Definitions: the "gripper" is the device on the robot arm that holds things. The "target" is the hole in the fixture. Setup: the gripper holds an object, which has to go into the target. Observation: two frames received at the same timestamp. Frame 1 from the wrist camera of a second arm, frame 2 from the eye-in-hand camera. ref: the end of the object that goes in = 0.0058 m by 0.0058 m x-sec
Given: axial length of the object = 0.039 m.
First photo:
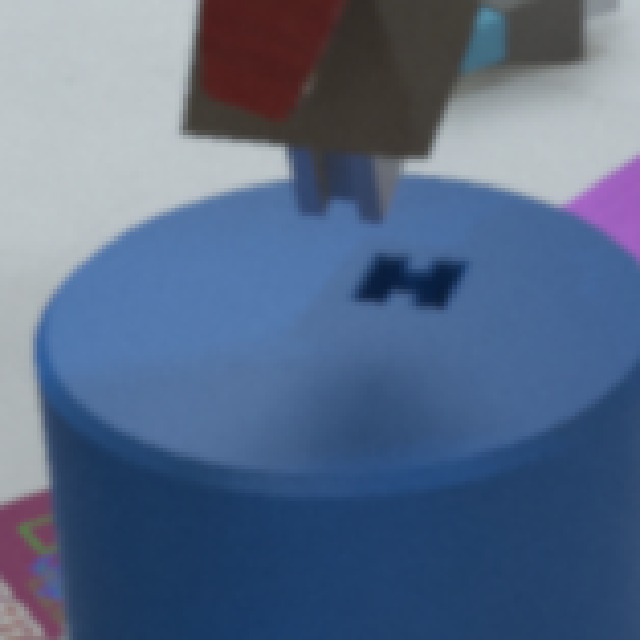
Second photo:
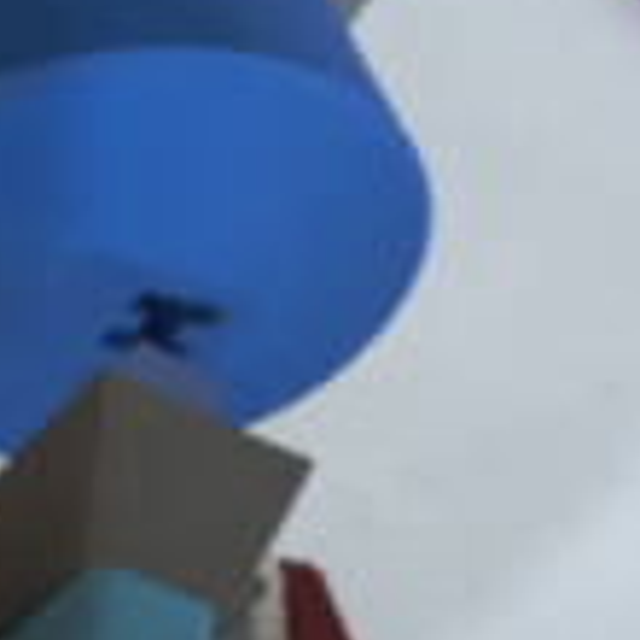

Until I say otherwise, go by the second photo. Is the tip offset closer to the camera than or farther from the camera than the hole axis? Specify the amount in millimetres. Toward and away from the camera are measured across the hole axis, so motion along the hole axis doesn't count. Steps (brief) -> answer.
The second photo: tip at (158, 384), hole at (159, 331)
The first photo: tip at (353, 188), hole at (409, 280)
Let g be the gap along the axis, d the offset away from the second photo's camera, and s the offset to the right in the second photo
s ≈ -1.1 mm
In the second photo it looks 3.6 mm out along the axis: 0.75 g + 0.66 d = 3.6
In the first photo it looks -3.5 mm across the axis (right is positive): 0.91 d - 0.42 s = -3.5
Solving: g = 8.6 mm, d = -4.4 mm
Answer: Closer, 4.4 mm
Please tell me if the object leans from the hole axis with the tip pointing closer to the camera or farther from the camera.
Farther
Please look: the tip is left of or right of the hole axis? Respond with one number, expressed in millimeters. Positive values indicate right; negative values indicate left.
-1.1
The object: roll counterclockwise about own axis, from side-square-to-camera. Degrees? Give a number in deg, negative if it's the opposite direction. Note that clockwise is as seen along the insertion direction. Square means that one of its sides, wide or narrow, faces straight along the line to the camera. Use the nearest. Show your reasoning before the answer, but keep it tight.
Across its tip, its midline runs from (117, 364) to (198, 402)
Square to the camera, that would run from (111, 376) to (205, 391)
So it's rolled about 23° clockwise
Answer: -23
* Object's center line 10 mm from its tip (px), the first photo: (333, 79)
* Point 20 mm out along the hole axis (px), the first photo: (401, 5)
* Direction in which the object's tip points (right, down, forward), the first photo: [0.19, 0.60, 0.78]
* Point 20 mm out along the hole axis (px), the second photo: (231, 543)
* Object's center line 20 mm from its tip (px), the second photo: (114, 590)
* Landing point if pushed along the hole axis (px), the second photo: (130, 297)
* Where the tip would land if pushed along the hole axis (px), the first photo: (358, 303)
